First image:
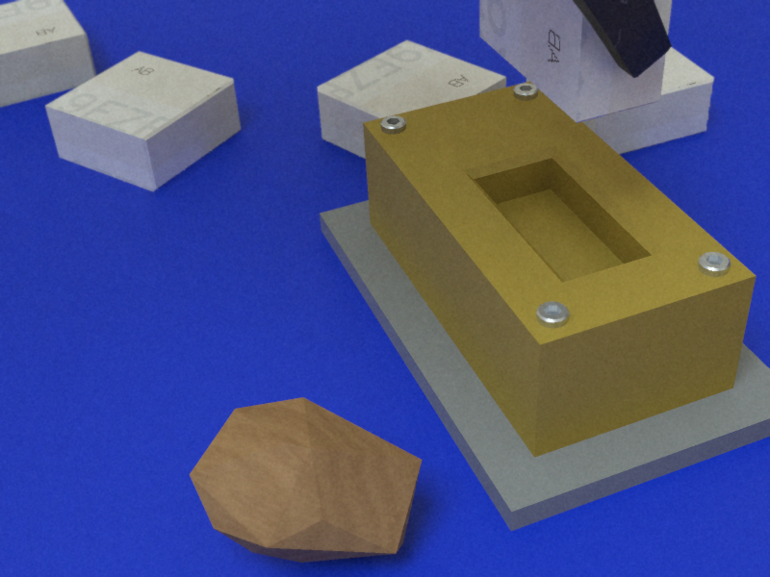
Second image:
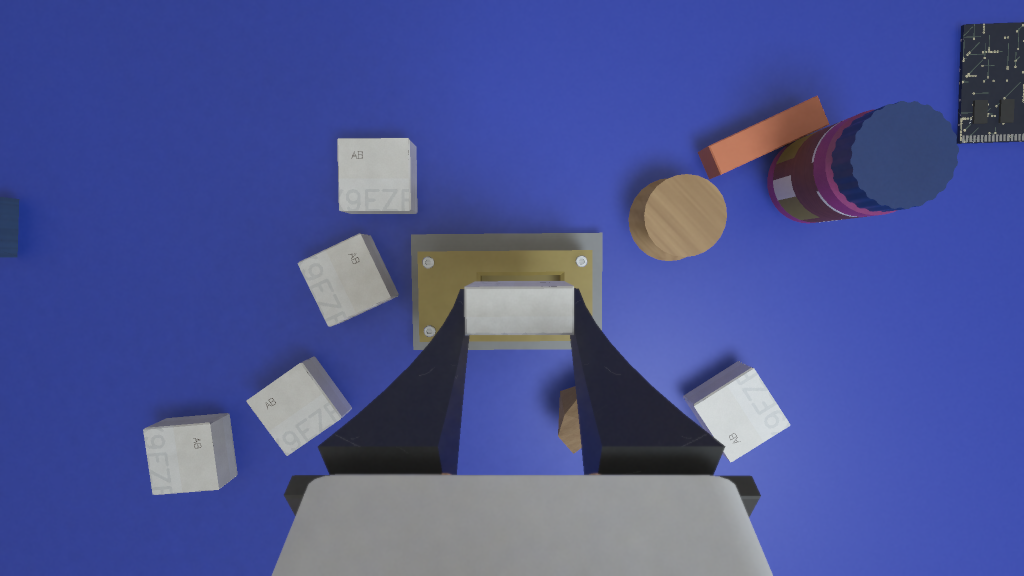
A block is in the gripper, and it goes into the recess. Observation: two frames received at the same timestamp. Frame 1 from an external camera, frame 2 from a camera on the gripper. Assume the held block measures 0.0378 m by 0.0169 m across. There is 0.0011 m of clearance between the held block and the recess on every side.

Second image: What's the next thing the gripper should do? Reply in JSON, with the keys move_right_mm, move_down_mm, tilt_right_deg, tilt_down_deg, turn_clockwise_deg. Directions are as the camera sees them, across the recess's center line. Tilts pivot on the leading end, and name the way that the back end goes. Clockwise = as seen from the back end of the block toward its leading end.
{"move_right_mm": 0.5, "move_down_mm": -0.1, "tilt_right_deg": 0, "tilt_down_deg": 0, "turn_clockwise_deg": 0}
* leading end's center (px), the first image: [564, 70]
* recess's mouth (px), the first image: [558, 208]
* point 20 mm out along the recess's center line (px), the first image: [563, 122]
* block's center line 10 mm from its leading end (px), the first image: [567, 20]
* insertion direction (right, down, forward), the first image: [0.05, 0.78, 0.62]
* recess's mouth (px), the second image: [520, 294]
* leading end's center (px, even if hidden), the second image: [519, 300]
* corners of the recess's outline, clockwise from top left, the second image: [480, 275], [560, 275], [561, 313], [480, 314]
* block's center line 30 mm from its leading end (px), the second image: [519, 308]
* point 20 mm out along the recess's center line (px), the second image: [520, 298]
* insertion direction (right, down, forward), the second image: [0.02, -0.06, 1.00]
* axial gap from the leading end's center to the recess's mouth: 31.0 mm
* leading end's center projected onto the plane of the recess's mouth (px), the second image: [519, 294]
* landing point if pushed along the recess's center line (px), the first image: [556, 207]
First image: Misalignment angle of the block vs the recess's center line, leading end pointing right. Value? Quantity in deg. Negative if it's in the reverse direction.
0
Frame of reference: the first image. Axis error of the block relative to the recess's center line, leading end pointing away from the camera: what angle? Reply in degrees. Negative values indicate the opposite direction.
0
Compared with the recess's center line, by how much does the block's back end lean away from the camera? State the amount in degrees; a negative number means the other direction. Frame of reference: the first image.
0
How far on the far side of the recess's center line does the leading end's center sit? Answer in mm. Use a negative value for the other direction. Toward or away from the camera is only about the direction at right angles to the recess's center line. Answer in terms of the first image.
0.4
